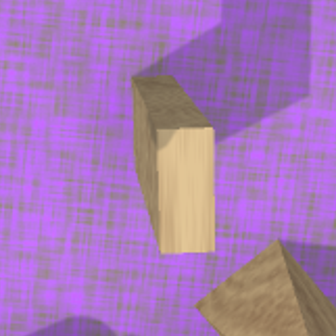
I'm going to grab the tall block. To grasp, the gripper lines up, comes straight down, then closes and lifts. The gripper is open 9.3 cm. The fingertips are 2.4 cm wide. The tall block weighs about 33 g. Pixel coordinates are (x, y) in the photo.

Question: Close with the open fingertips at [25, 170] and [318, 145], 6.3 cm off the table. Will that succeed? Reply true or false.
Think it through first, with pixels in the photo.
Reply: Way in: clear.
The fingers overlap it by 3.7 cm from their tips.
Width at the pads: 1.6 cm
Once gripped, the pads press on it head-on.
Weight: about 33 g
Center of mass: [167, 150], 0.1 cm horizontally from the middle of where it's gripped
The pads can hold that.
Answer: true
